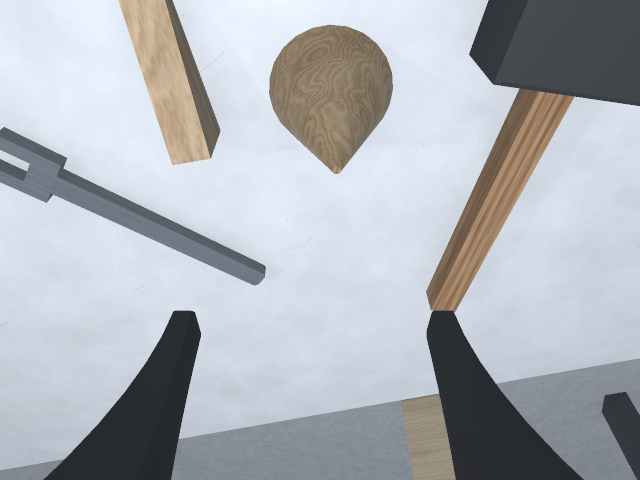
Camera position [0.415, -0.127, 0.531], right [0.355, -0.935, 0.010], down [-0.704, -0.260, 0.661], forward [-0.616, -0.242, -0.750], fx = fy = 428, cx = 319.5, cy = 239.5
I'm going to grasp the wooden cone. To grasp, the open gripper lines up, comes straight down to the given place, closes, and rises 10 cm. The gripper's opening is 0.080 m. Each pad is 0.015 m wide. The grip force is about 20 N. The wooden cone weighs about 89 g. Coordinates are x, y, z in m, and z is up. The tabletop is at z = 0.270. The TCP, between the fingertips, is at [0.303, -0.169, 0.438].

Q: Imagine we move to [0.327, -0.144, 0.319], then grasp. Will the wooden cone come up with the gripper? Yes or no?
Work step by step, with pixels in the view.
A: Open fingertips: [206, 95] and [364, 96]
Their height above the table: 0.049 m
Way in: clear.
The fingers overlap it by 0.021 m from their tips.
They only catch its edge, so the first finger pushes it aside.
Answer: No

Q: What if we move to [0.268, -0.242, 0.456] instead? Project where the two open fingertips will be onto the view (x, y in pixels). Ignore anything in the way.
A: [354, 445] and [549, 443]

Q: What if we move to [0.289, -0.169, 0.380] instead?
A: [218, 239] and [389, 239]

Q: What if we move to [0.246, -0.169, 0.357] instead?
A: [209, 265] and [349, 265]

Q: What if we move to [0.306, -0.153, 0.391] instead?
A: [186, 218] and [377, 218]

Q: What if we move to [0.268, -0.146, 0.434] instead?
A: [125, 353] and [330, 352]

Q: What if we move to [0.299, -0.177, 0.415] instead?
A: [228, 286] and [429, 286]

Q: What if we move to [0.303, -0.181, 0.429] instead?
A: [237, 309] and [453, 308]
